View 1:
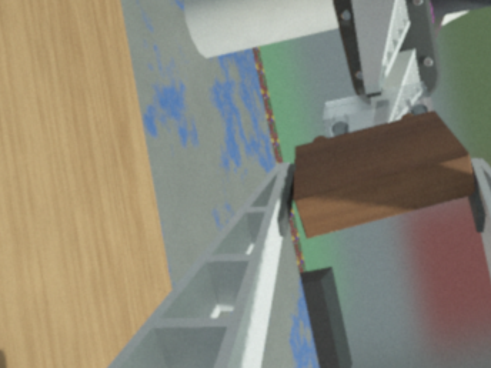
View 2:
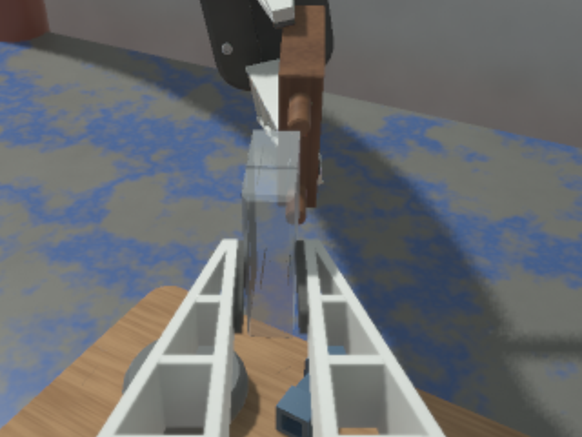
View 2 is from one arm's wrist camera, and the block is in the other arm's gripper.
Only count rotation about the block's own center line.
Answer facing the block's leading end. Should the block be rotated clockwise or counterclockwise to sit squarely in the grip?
counterclockwise
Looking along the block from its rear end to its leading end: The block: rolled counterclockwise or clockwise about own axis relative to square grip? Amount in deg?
counterclockwise, 11 degrees
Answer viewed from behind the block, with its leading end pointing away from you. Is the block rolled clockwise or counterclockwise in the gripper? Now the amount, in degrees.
counterclockwise, 11 degrees
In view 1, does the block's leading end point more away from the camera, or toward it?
away
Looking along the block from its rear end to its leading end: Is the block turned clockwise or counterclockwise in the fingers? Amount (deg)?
counterclockwise, 11 degrees
